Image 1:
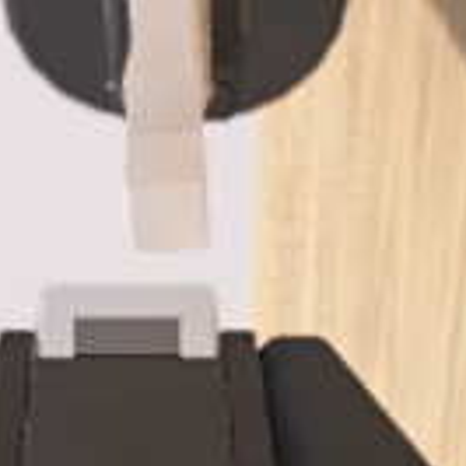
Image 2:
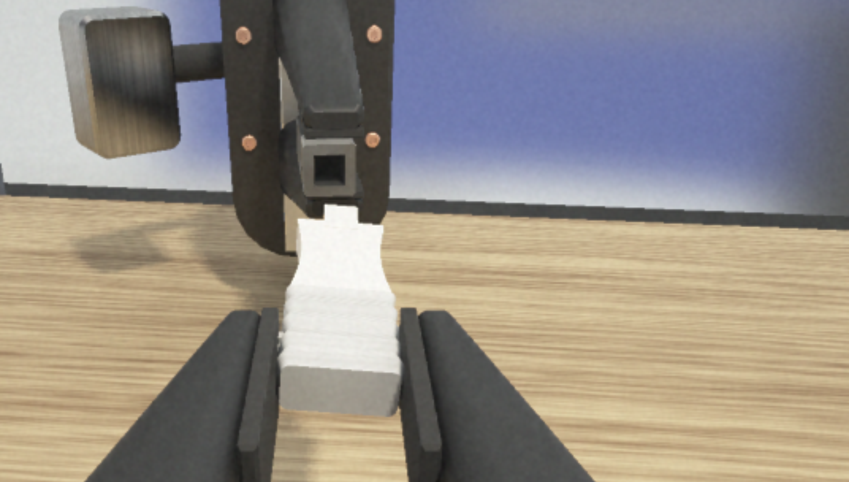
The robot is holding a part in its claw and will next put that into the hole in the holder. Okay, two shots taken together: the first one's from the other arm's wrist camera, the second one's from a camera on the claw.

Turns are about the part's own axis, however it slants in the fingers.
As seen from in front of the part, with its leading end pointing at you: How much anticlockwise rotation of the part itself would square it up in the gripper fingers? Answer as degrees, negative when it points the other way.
-5
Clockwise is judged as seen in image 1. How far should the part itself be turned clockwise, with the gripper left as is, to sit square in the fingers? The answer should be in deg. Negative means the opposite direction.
5
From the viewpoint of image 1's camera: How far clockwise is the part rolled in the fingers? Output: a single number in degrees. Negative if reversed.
-5
